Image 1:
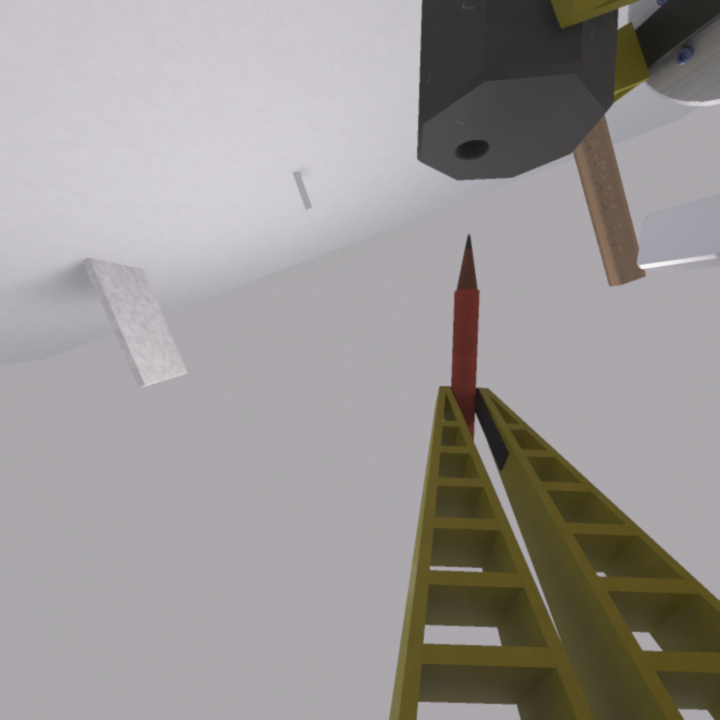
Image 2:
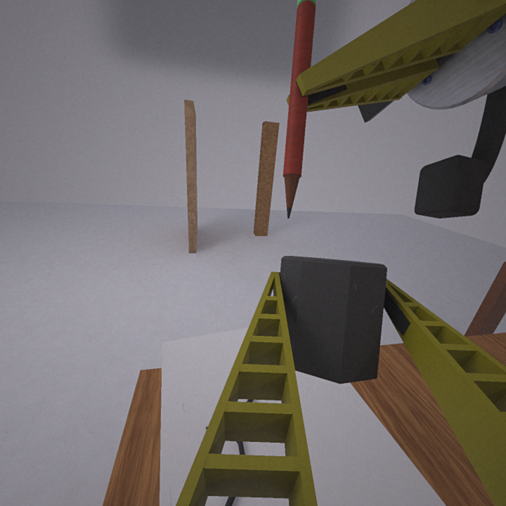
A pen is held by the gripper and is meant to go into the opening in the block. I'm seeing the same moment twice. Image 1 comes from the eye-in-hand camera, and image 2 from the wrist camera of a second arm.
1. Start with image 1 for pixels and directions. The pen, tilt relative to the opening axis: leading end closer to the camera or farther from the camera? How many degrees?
0°
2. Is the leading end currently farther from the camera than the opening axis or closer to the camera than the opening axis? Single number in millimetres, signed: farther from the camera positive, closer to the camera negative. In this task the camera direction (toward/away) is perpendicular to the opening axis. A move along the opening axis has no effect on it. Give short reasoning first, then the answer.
Image 1: leading end at [469, 234], opening at [472, 150]
Image 2: leading end at [288, 218], opening at [316, 258]
Let g be the gap along the axis, d the offset away from image 1's camera, and s the offset to the right in image 1
s ≈ 0.0 mm
In image 1 it looks 25.0 mm out along the axis: 0.87 g + 0.49 d = 25.0
In image 2 it looks -14.2 mm across the axis (right is positive): -0.72 d + 0.7 s = -14.2
Solving: g = 17.6 mm, d = 19.7 mm
Answer: 19.7
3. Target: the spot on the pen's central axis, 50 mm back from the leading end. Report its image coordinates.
[463, 378]
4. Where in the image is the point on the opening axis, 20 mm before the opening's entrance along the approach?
[469, 220]
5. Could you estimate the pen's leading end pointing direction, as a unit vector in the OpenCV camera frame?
[0.02, -1.00, -0.04]
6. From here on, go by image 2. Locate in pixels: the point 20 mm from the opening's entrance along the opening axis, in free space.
[320, 218]
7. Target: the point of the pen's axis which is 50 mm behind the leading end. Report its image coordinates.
[297, 110]
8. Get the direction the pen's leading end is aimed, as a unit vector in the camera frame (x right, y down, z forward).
[-0.08, 1.00, 0.02]
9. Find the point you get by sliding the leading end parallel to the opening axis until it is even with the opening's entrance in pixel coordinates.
[285, 255]
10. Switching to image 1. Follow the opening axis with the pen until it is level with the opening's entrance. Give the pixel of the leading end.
[470, 183]
